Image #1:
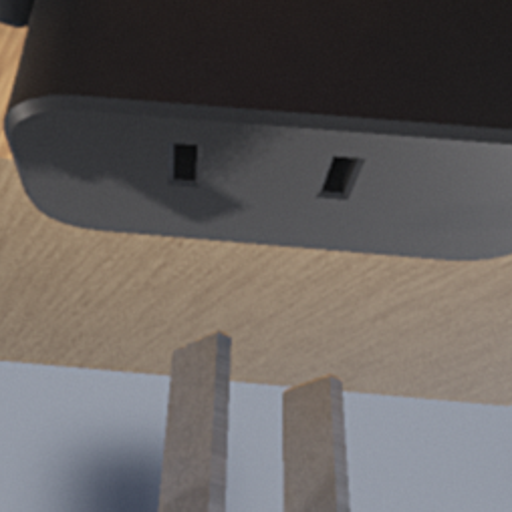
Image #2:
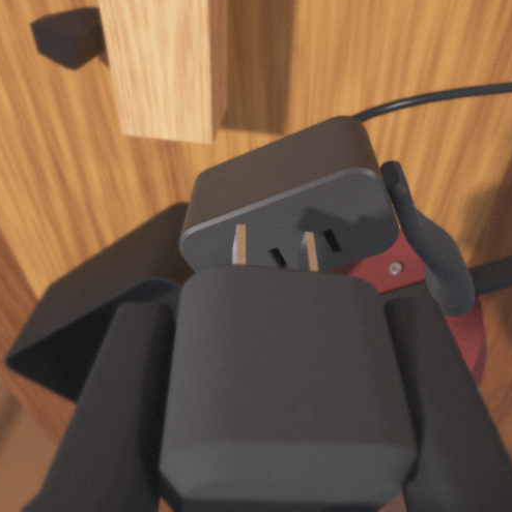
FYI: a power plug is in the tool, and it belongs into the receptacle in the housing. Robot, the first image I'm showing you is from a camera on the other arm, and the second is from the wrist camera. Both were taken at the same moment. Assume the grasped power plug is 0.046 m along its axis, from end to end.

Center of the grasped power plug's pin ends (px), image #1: [258, 362]
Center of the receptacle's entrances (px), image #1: [261, 172]
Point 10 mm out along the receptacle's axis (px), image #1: [258, 294]
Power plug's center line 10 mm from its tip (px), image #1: [257, 490]
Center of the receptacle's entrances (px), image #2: [305, 251]
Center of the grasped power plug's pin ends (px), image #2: [272, 238]
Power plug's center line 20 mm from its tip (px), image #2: [277, 328]
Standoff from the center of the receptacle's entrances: 11.1 mm
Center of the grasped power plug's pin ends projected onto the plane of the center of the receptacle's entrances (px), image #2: [272, 205]
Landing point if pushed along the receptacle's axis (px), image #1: [261, 242]
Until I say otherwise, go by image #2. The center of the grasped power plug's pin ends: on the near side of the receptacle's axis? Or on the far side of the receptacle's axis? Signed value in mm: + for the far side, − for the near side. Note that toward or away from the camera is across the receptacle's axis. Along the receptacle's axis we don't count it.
-13.1
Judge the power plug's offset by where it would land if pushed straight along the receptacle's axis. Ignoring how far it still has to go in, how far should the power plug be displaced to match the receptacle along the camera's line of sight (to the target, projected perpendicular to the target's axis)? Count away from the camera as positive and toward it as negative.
+13.1 mm
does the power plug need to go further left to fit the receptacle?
no
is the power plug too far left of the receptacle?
yes
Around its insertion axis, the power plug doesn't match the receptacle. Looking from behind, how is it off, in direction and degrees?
Clockwise by 35°
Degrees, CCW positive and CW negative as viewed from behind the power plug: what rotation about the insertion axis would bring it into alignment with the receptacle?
35°
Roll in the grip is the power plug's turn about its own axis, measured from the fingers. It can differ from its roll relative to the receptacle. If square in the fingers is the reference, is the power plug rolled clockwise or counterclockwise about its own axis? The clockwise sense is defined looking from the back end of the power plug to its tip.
Clockwise
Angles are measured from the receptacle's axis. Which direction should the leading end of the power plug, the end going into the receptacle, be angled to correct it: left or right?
right
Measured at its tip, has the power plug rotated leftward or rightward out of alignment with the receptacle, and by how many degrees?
Leftward, 2°
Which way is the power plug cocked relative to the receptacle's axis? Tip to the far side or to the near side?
Near side
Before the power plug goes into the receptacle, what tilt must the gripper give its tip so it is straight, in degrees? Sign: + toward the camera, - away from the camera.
-6°
